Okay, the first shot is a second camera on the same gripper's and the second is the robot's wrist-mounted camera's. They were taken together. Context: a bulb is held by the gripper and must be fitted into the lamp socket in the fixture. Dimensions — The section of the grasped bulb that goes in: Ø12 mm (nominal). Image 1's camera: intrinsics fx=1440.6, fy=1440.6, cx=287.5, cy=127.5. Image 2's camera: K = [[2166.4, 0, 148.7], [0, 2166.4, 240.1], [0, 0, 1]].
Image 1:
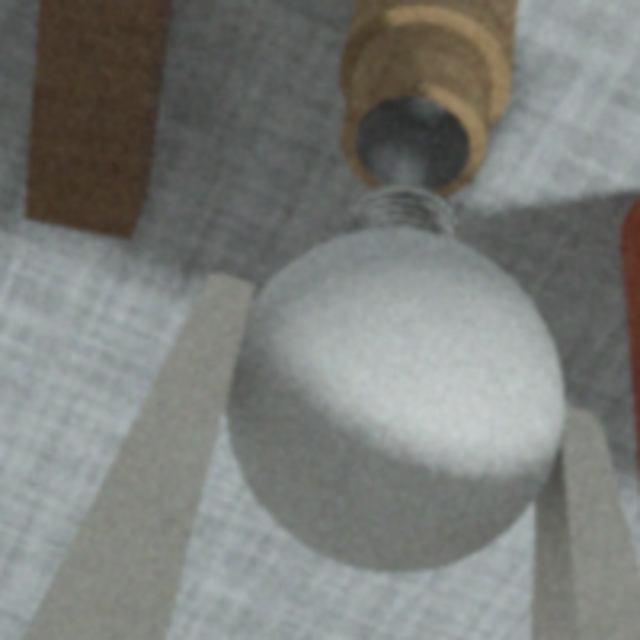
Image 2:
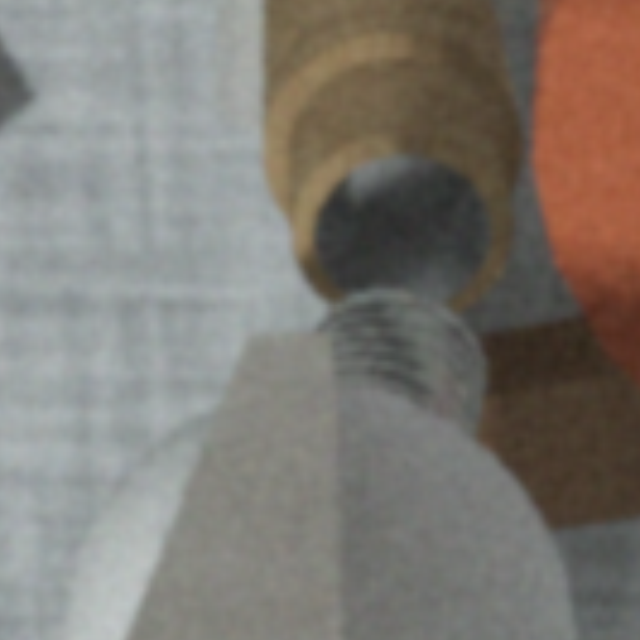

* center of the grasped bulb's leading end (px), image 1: (400, 234)
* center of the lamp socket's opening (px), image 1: (412, 145)
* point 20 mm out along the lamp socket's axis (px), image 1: (391, 263)
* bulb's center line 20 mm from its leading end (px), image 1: (395, 345)
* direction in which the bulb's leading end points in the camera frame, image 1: [0.09, -0.41, 0.91]
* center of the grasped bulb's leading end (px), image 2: (395, 365)
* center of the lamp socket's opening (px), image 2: (402, 235)
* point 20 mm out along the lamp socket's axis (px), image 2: (420, 388)
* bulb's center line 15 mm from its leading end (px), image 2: (356, 501)
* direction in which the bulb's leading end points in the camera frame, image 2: [0.25, -0.48, 0.84]
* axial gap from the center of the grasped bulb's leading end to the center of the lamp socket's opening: 17.1 mm
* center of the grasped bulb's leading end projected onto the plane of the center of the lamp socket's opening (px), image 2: (382, 236)
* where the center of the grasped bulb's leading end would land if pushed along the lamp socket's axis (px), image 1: (417, 135)
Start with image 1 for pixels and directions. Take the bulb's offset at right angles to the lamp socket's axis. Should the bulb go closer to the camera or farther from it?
Farther
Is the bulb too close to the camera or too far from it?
Too close
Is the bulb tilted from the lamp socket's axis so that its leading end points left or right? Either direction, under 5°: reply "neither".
neither
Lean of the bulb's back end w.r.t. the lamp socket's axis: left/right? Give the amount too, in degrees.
right, 3°
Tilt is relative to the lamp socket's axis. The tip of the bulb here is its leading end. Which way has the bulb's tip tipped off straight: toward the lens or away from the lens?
Away from the lens, by 11°.
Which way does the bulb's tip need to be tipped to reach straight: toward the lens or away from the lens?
Toward the lens, by 11°.
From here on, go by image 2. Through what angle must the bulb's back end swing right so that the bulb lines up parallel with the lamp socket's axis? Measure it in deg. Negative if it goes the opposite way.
12
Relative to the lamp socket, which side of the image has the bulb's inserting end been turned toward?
Right
